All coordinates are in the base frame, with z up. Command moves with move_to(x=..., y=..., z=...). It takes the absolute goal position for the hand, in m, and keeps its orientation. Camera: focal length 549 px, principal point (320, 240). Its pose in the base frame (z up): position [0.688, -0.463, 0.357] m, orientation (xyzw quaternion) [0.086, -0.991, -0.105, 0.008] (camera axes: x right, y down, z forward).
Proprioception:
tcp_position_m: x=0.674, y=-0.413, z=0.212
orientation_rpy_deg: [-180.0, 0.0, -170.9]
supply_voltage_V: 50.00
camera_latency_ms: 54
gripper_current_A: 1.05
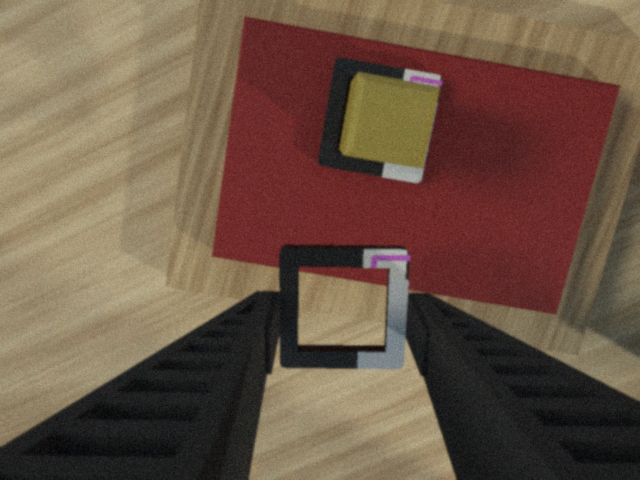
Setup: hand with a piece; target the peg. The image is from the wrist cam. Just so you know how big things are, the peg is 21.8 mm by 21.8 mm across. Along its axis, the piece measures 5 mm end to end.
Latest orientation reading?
[-180.0, 0.0, -170.9]

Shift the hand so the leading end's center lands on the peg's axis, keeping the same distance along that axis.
move_to(x=0.670, y=-0.465, z=0.212)
